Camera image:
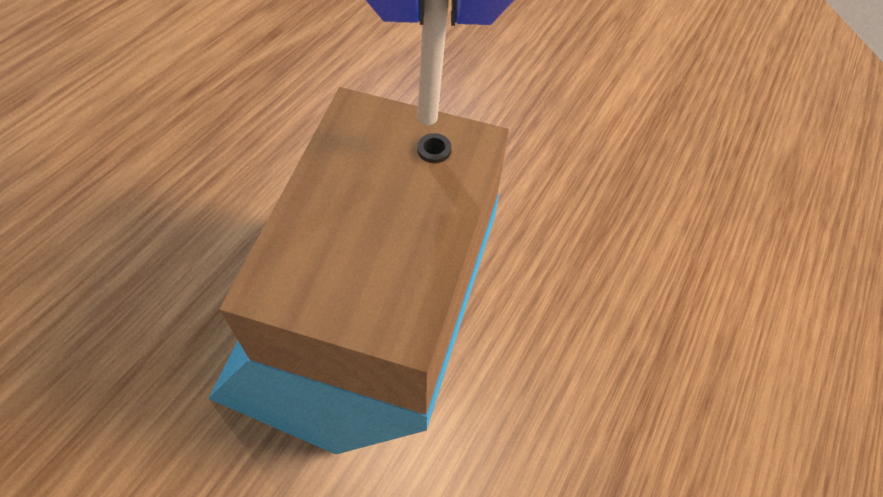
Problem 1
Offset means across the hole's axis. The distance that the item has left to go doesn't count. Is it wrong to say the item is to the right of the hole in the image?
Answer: Yes
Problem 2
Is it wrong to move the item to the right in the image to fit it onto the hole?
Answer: No
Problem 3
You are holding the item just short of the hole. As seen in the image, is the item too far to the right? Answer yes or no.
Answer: No
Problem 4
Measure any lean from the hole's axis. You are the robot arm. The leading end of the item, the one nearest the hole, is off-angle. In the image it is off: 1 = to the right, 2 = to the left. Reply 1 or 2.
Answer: 2
